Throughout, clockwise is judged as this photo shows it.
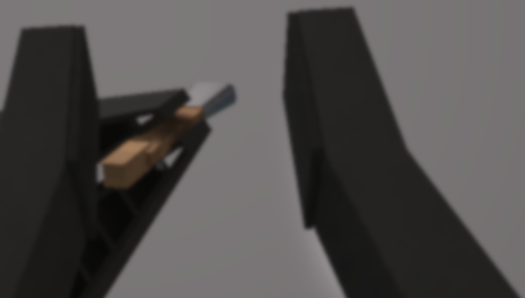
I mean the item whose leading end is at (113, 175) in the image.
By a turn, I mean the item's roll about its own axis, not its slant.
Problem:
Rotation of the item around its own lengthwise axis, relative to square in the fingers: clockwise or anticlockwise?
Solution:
clockwise
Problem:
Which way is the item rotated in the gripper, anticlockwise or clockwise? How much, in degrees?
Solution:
clockwise, 31.6°
